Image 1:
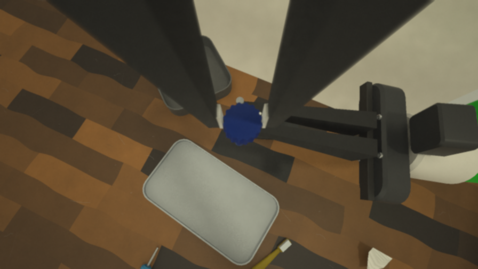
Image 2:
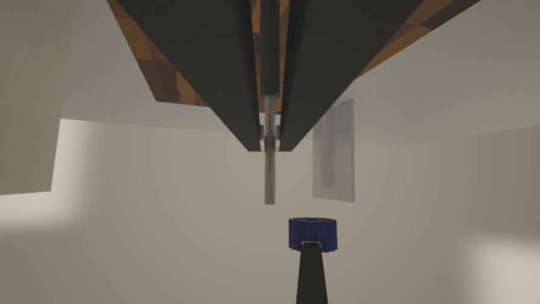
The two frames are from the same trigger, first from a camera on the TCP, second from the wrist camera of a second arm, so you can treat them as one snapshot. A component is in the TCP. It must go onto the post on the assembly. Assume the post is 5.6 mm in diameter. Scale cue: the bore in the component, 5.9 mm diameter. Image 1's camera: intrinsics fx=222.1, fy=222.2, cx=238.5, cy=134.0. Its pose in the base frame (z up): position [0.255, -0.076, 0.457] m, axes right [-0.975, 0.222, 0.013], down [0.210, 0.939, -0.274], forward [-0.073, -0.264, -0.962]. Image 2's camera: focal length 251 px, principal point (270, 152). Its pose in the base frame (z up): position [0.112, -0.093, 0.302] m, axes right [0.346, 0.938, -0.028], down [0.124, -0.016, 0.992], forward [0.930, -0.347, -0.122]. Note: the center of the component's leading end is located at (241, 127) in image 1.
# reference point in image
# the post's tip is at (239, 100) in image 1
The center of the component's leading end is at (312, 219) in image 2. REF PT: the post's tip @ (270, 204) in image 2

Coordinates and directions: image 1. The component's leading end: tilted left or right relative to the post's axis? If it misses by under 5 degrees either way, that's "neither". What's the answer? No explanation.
neither
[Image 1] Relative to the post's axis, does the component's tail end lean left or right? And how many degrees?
Right, 2 degrees
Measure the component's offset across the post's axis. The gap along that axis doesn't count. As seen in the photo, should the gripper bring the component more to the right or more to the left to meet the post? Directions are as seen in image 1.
It should bring it more to the left.
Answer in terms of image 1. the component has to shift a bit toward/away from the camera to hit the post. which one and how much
away, 21.6 mm
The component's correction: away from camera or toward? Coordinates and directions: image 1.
Away from the camera.
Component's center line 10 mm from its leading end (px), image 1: (242, 122)
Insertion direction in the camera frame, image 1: [0.00, 0.25, 0.97]
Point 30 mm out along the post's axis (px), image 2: (270, 264)
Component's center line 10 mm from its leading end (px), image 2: (312, 240)
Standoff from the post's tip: 7.2 mm
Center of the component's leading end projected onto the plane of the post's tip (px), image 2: (311, 205)
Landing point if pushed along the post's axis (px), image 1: (241, 130)
